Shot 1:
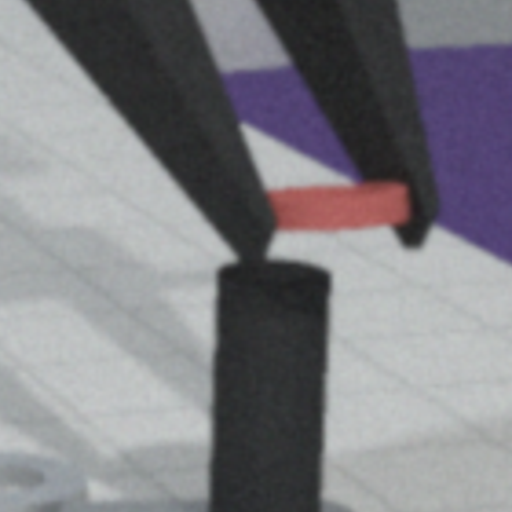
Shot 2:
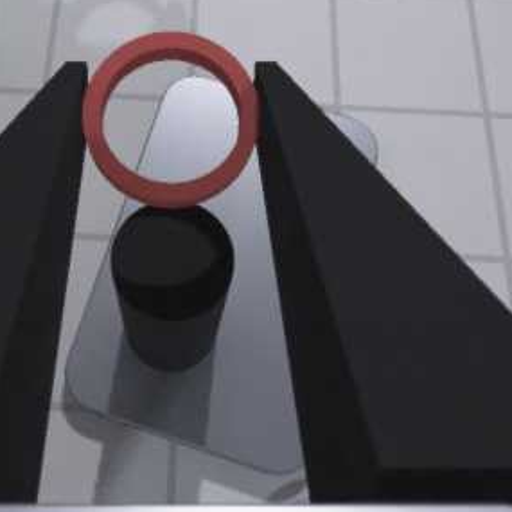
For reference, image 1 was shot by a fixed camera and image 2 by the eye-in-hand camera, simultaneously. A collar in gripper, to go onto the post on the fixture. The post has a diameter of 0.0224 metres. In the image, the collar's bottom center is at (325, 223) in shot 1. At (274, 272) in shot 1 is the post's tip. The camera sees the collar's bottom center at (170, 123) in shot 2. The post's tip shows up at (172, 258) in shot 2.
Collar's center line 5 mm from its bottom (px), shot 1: (324, 196)
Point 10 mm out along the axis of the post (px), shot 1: (276, 221)
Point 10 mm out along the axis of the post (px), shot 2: (172, 240)
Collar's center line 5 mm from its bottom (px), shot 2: (171, 115)
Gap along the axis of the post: 14.2 mm
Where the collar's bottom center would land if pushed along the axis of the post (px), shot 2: (170, 156)
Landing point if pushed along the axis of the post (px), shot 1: (322, 298)

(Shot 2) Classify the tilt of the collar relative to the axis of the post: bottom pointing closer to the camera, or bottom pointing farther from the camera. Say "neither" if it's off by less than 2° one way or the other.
Farther

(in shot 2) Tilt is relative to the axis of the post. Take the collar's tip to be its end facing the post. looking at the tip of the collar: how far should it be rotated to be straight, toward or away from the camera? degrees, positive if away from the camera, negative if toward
-9°

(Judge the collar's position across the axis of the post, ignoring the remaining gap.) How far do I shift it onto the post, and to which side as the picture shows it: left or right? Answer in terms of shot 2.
0.6 mm to the right

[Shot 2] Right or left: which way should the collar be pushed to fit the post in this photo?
It should be pushed to the right.

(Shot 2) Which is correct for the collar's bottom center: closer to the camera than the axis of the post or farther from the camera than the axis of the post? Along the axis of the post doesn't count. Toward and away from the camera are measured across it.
Farther

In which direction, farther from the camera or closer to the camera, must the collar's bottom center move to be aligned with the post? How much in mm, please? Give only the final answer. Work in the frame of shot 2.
19.9 mm closer
